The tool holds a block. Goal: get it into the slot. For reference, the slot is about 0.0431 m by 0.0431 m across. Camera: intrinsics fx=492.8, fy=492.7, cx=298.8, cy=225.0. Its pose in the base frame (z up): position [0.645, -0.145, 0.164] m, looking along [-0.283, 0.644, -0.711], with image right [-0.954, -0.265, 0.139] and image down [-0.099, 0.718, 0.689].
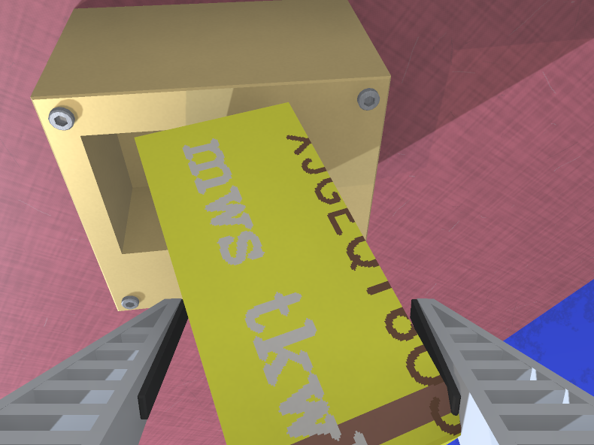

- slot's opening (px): (182, 195)
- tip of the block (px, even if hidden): (219, 168)
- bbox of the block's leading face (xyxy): [137, 103, 283, 224]
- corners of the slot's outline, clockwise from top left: (80, 135), (254, 124), (261, 241), (121, 254)
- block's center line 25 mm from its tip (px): (251, 247)
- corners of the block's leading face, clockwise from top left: (137, 136), (283, 103), (279, 192), (163, 224)
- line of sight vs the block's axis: 50°
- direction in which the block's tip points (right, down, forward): [-0.38, -0.78, 0.50]
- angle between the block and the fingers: 42°
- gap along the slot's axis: 7.9 mm
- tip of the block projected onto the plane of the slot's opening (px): (218, 150)
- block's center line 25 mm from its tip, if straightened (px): (221, 238)

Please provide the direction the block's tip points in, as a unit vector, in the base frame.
[0.29, -0.14, -0.95]

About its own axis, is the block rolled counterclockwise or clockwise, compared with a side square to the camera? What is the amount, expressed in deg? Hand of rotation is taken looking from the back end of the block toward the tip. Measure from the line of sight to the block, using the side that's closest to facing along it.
10° clockwise

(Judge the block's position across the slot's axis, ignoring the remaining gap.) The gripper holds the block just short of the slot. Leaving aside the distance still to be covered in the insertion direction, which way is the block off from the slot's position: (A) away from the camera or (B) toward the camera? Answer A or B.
B

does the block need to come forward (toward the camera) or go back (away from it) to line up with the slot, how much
back, 15.7 mm

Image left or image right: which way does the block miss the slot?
Image right

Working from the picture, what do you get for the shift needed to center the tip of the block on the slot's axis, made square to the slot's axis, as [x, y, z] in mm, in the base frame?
[7.5, 16.8, 0.0]

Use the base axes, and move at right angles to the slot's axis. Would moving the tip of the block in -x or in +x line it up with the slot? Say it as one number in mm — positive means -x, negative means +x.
-7.5

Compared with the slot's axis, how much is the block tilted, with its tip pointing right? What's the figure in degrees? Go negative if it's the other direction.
-16

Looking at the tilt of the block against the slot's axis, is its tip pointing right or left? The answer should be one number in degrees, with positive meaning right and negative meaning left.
-16

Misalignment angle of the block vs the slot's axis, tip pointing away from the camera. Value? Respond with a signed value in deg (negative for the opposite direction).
-11

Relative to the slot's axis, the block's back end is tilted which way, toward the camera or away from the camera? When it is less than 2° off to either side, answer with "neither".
away

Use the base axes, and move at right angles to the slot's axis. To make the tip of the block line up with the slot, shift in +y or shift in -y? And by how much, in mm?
16.8 mm +y
